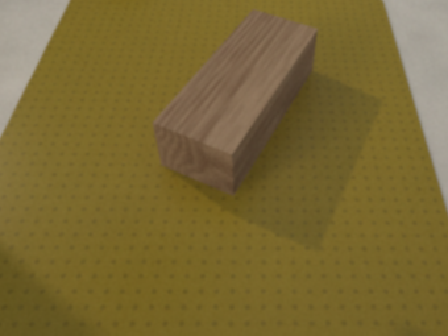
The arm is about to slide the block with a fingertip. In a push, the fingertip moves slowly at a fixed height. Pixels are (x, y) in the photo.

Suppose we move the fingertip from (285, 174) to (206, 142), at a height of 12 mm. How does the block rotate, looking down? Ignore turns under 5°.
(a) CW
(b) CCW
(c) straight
a
